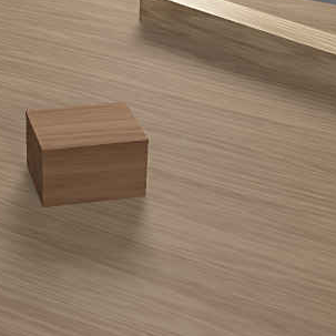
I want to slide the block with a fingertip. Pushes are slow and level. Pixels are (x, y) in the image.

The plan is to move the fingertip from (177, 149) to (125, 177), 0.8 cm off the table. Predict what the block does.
It slides, and turns clockwise by about 20° (seen from above).

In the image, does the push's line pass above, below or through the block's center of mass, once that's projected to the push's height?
Below it
